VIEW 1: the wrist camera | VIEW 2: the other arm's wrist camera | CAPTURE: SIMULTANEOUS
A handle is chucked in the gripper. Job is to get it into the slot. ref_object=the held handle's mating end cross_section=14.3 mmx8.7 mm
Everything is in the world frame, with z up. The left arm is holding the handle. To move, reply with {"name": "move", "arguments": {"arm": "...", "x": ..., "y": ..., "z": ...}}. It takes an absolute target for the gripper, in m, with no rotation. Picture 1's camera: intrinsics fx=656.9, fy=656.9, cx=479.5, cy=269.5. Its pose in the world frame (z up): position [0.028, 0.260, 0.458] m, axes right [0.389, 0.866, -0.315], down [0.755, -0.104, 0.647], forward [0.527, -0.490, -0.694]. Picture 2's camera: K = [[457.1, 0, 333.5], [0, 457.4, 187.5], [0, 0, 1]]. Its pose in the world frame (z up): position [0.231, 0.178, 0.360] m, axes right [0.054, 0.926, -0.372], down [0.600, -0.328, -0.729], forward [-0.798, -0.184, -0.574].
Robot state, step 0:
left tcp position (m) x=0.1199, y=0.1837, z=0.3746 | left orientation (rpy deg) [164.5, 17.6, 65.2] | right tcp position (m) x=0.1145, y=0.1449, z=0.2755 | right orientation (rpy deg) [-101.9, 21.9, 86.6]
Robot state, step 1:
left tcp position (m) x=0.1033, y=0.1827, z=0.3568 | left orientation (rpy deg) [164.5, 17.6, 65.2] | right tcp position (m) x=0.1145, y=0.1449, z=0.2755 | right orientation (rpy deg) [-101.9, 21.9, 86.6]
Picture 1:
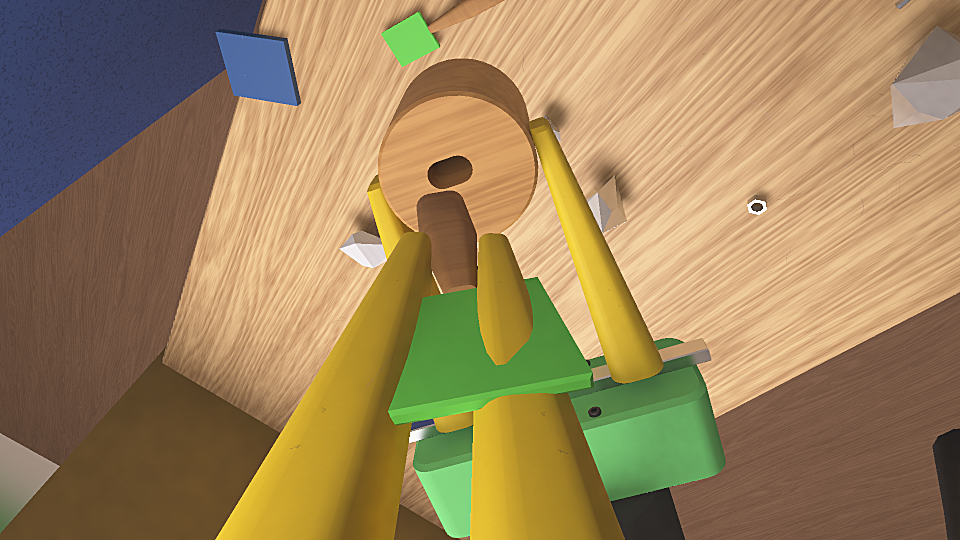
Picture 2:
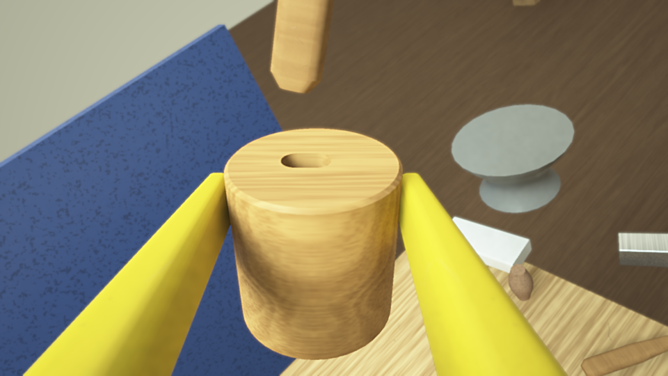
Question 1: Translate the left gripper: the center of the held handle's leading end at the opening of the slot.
{"name": "move", "arguments": {"arm": "left", "x": 0.1051, "y": 0.1766, "z": 0.3351}}

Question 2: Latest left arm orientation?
[164.5, 17.6, 65.2]
